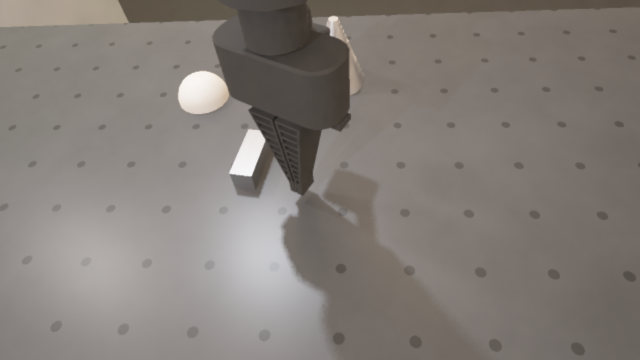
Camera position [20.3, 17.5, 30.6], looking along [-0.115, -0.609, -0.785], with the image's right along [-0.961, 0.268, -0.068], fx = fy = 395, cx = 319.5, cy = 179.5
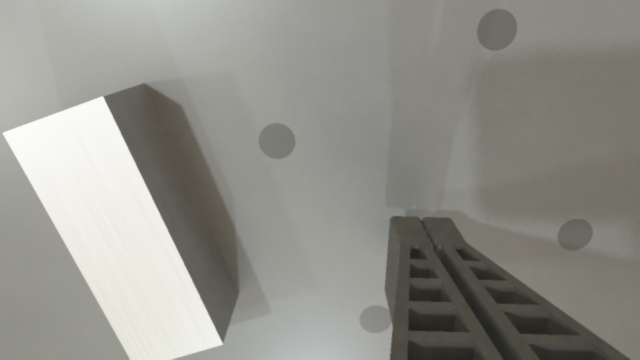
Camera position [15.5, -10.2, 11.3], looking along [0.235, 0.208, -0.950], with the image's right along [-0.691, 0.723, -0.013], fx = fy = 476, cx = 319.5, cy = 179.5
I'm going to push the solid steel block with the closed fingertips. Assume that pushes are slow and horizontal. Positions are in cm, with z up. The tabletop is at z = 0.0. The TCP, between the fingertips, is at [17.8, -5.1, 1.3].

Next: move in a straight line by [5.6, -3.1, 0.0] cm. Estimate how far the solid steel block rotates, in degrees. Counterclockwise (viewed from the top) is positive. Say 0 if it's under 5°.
-35
